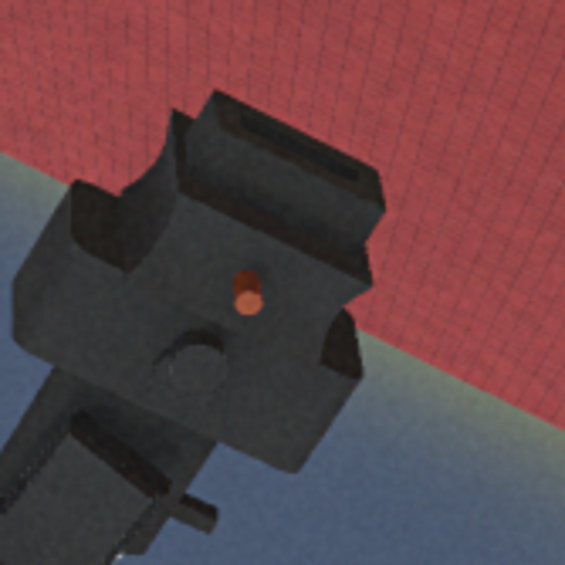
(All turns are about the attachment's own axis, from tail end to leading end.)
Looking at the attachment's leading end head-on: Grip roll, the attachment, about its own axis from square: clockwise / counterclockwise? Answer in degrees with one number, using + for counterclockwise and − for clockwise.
+19
